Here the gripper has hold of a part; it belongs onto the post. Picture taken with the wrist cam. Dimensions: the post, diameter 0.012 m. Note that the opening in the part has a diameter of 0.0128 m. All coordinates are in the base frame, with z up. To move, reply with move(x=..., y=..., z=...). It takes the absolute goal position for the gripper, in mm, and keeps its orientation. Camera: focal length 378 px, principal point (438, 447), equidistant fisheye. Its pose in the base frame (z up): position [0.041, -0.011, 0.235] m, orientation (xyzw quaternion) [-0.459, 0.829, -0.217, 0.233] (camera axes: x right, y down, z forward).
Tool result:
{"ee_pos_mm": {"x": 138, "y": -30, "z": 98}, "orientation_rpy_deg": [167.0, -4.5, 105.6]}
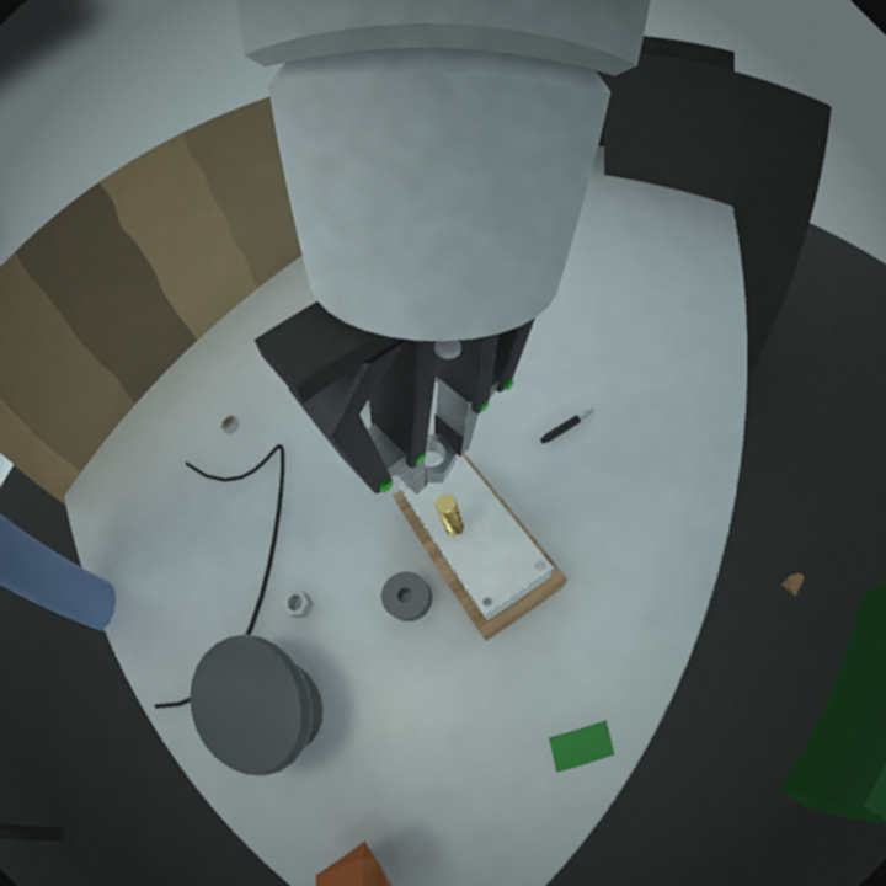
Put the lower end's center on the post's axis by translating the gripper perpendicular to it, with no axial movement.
move(x=138, y=-30, z=98)
